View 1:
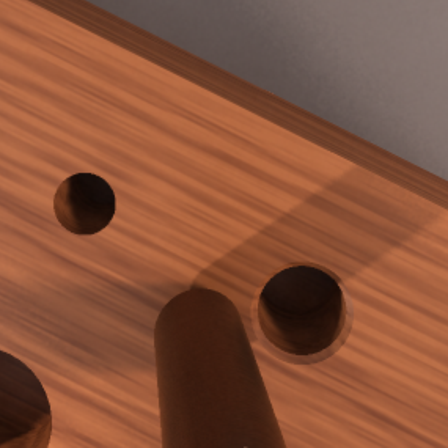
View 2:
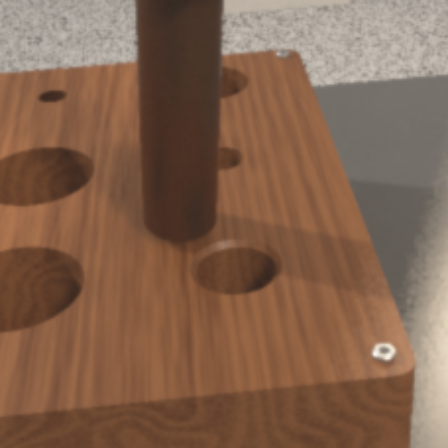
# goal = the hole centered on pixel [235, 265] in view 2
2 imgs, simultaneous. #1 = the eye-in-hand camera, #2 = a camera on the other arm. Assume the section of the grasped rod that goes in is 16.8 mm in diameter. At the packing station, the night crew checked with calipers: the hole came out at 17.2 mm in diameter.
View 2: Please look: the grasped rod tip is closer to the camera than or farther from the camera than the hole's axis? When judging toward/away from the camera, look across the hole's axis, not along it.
farther
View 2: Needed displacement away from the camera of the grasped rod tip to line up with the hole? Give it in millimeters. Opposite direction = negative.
-16.3
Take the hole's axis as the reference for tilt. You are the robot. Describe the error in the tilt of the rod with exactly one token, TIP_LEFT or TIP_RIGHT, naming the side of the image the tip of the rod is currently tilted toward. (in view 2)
TIP_LEFT
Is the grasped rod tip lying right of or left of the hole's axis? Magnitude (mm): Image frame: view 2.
11.3 mm left
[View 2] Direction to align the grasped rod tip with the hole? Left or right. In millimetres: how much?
11.3 mm right
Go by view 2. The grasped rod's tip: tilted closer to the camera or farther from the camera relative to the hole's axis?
farther
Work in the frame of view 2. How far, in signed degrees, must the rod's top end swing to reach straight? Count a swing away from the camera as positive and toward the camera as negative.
+8°
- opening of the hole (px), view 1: (302, 313)
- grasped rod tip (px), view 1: (198, 333)
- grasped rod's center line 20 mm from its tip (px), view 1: (209, 384)
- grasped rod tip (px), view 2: (180, 216)
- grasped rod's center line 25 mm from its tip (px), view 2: (179, 126)
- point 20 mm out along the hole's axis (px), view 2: (230, 185)
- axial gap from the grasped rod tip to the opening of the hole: 3.0 mm
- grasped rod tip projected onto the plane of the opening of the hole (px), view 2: (181, 227)
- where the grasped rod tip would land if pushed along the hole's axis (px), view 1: (199, 326)
